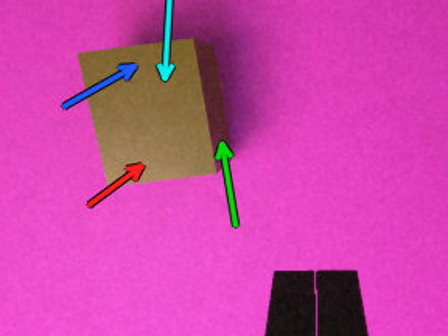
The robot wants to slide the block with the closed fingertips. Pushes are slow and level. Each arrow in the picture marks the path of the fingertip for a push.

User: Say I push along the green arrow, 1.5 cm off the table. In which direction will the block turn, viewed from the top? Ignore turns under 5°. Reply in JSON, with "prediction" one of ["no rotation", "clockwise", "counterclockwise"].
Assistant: {"prediction": "counterclockwise"}
